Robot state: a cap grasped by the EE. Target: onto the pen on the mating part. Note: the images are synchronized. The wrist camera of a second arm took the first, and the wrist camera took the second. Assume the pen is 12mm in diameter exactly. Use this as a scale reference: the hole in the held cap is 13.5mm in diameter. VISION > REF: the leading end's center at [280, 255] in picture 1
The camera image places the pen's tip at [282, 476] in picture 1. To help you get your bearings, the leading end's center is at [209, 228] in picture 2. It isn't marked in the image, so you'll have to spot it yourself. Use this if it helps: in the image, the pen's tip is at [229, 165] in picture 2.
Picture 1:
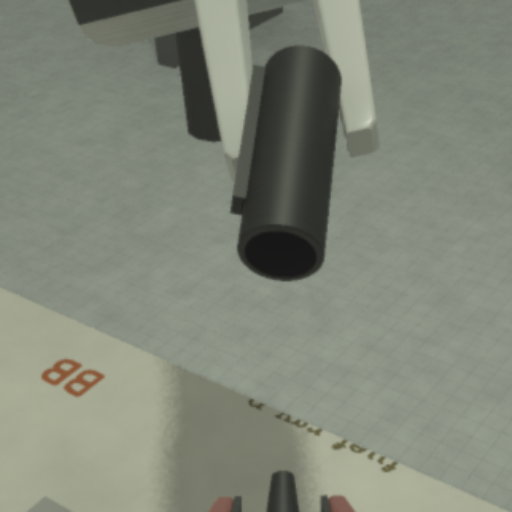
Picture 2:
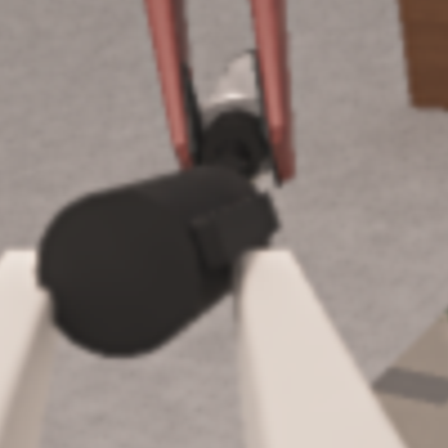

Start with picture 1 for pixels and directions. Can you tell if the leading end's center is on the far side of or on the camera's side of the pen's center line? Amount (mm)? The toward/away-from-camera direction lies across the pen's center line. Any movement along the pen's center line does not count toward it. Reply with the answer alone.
0.1 mm to the camera's side
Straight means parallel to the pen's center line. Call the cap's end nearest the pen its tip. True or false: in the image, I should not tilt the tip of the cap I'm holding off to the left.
True
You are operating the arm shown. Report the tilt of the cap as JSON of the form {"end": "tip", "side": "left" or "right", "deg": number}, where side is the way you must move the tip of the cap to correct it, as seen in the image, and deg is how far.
{"end": "tip", "side": "right", "deg": 6}
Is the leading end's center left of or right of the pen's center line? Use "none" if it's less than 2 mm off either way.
none
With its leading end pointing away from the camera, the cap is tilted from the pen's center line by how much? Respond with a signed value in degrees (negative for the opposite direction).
8
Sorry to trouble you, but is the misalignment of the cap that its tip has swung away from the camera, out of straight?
Yes
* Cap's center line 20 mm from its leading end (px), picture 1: [290, 172]
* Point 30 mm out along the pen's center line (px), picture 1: [283, 329]
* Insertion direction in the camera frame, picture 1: [0.01, 0.85, -0.53]
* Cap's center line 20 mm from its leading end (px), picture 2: [174, 245]
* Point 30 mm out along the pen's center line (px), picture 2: [216, 201]
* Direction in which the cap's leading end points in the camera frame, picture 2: [0.22, 0.04, 0.97]
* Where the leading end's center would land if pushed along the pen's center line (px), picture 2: [231, 164]
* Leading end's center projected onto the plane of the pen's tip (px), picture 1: [279, 476]
